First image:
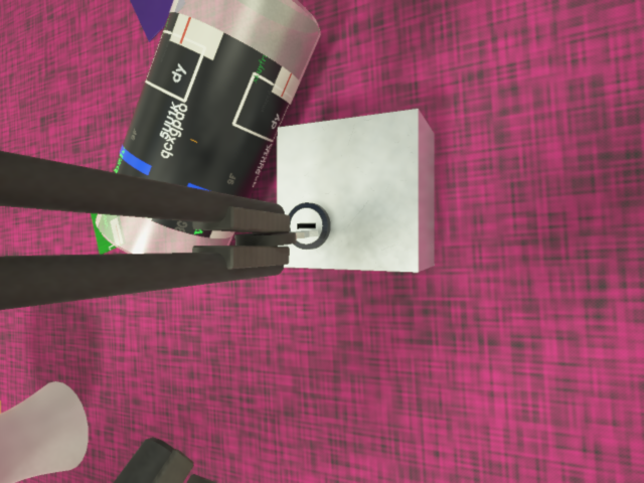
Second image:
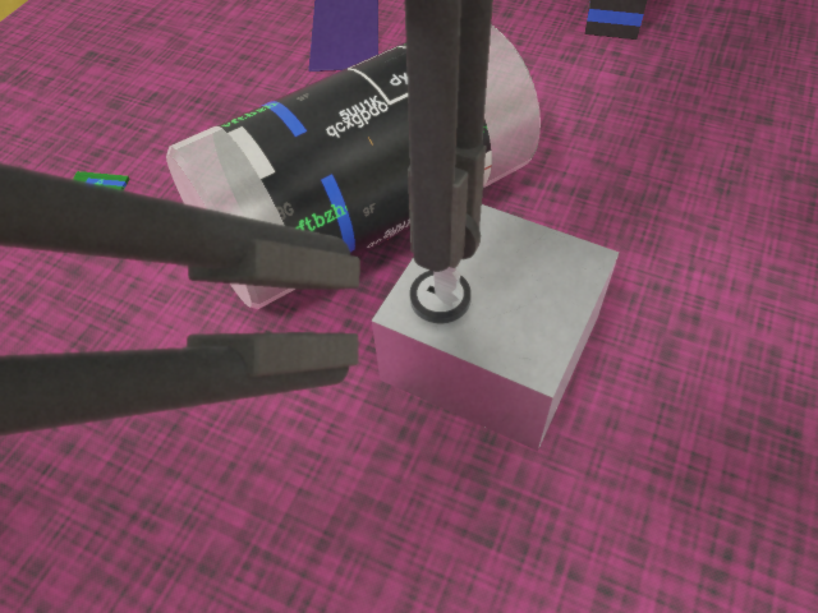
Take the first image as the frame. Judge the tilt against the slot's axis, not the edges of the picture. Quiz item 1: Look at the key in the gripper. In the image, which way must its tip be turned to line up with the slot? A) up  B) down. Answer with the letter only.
B
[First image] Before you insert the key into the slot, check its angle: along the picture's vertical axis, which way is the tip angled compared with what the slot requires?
Up
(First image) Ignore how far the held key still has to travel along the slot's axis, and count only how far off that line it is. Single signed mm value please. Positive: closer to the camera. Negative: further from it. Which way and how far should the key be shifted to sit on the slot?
-4.5
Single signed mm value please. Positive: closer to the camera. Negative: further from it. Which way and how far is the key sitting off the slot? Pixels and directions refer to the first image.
4.5
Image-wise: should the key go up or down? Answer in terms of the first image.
Up
